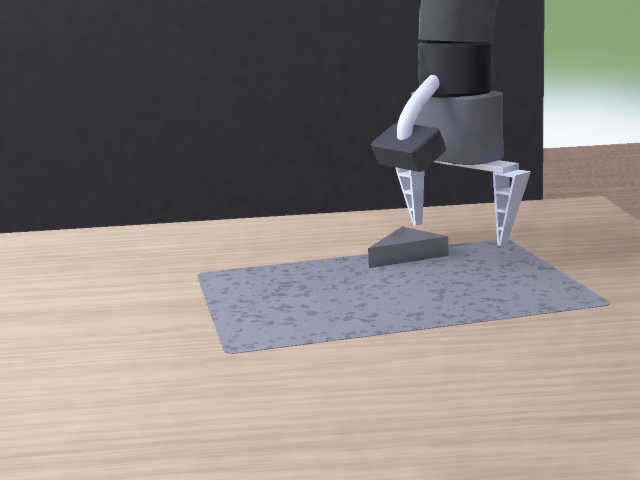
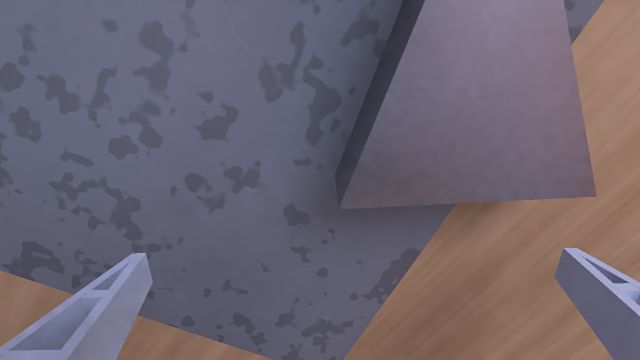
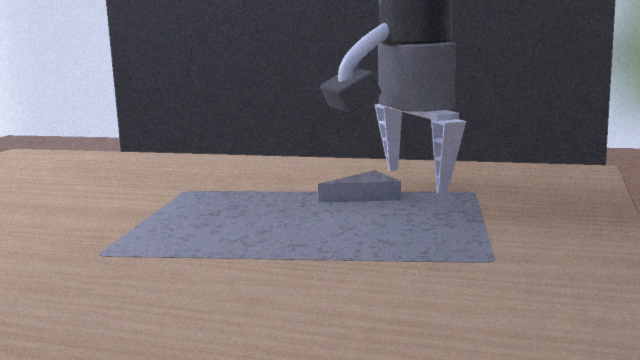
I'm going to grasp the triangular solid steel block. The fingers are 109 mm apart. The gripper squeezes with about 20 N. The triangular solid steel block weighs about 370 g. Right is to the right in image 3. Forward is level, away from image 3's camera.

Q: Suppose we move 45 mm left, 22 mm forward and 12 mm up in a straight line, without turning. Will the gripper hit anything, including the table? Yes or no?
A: No
